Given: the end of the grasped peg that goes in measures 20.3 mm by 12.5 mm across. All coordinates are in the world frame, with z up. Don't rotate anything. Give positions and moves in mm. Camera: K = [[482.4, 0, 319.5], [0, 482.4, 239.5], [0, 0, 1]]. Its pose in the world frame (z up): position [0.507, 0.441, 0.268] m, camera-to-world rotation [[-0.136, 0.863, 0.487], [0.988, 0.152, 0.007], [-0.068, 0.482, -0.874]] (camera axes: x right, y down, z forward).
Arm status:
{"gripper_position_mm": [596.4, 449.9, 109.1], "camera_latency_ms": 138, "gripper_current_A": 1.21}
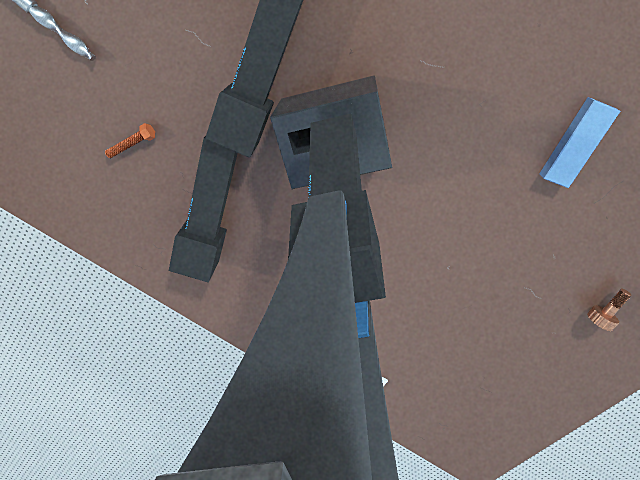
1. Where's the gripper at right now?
[596.4, 449.9, 109.1]

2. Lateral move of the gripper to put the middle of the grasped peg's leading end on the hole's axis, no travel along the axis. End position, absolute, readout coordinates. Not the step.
[610.4, 437.4, 109.1]

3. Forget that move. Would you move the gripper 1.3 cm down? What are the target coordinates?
[596.4, 449.9, 96.1]

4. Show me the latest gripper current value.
1.21 A
